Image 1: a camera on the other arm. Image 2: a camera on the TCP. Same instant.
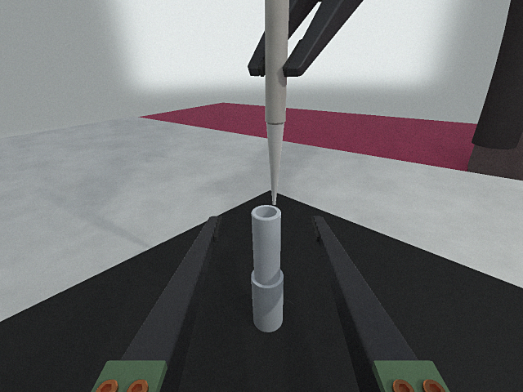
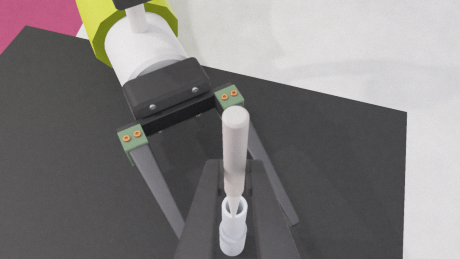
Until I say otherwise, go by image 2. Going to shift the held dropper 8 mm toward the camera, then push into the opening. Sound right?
Not yet. That move goes the wrong way. Shift the held dropper 8 mm away from the camera. Then guide it straight in.
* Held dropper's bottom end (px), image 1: (274, 204)
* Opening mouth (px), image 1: (266, 211)
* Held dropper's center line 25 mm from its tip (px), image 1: (274, 161)
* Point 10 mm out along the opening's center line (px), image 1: (265, 195)
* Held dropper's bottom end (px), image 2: (233, 218)
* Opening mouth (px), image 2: (234, 205)
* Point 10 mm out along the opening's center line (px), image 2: (235, 199)
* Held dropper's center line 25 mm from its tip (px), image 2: (233, 203)
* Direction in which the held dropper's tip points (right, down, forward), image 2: [0.00, 0.54, 0.84]
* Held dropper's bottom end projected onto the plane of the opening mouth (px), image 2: (233, 218)
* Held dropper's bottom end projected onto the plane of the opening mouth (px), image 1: (274, 205)
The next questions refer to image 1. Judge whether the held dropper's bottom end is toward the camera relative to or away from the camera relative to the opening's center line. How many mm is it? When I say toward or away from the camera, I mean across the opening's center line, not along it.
7 mm away
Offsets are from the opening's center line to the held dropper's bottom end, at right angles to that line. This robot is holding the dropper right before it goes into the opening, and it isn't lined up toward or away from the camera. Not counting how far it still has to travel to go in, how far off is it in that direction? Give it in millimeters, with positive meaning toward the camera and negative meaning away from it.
-7 mm
